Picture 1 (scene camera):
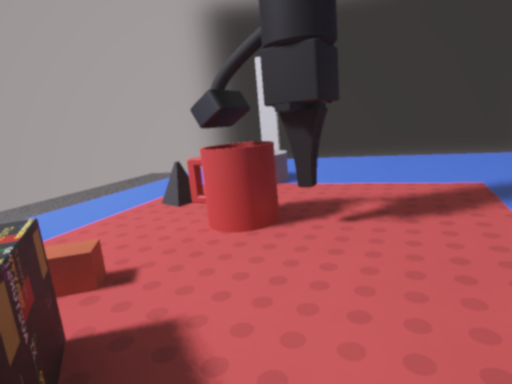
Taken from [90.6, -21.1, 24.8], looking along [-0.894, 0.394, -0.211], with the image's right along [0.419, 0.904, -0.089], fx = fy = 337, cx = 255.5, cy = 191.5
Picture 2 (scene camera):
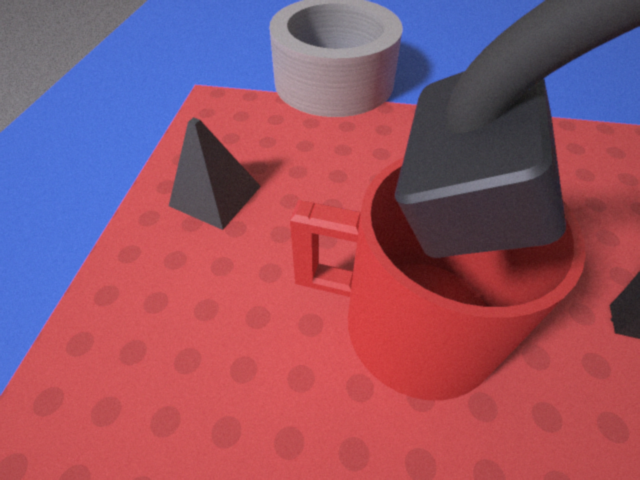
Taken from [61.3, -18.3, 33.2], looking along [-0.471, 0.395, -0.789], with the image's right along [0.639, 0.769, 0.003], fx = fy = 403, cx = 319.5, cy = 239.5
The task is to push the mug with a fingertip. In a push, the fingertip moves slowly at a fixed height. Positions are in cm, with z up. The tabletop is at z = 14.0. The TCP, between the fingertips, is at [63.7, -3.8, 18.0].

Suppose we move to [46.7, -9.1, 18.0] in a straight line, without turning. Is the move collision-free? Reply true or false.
false
